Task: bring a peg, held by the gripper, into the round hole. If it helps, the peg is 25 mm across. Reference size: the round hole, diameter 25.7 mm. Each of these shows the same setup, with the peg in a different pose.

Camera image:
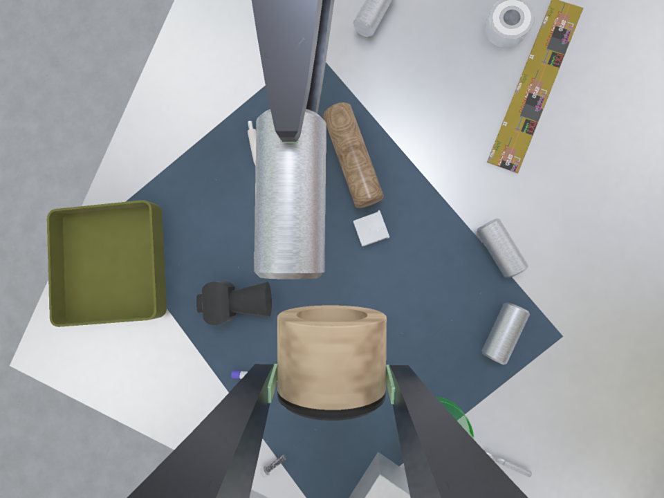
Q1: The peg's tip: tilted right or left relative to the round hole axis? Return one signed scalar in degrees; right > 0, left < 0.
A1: 0
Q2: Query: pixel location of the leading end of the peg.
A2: (289,277)

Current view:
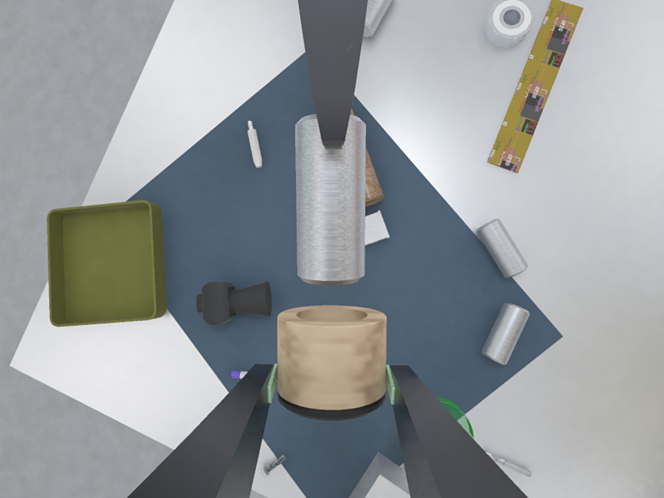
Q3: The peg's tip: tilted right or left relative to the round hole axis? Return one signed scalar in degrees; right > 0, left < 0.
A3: 1
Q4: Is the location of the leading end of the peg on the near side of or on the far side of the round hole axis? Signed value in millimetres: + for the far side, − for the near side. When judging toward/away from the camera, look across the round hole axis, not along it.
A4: 5
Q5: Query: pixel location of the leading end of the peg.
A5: (331,279)

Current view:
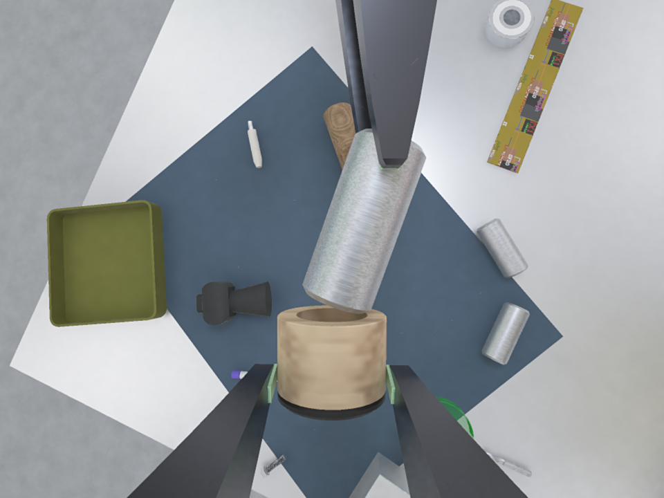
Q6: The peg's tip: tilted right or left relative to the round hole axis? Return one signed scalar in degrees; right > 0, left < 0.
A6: -19
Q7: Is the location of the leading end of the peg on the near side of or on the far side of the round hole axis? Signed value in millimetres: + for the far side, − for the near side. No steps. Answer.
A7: -6
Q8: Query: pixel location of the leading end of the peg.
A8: (335,301)
